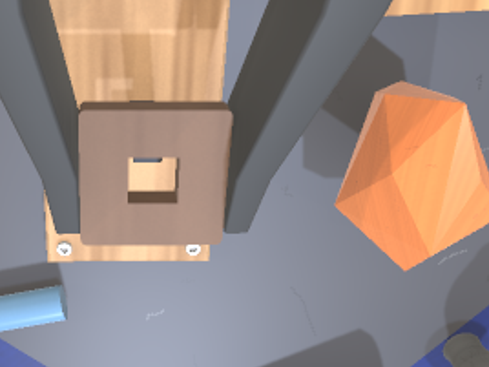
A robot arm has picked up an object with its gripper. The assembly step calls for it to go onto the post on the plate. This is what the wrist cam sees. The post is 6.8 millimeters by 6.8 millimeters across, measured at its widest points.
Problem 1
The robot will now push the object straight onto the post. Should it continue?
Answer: Yes. It's lined up and straight, so guide it straight on.
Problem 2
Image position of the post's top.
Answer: (148, 149)
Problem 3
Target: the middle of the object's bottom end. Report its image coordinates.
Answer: (151, 169)
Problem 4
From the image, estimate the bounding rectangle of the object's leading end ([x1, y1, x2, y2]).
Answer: [78, 100, 228, 231]
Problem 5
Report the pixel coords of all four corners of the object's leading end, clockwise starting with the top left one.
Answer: (78, 100), (228, 100), (216, 231), (81, 231)
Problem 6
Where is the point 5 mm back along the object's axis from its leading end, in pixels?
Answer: (153, 178)
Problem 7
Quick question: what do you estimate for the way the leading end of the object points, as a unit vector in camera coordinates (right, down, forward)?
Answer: [-0.02, -0.45, 0.90]
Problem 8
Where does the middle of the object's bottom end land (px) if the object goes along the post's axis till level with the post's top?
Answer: (148, 150)
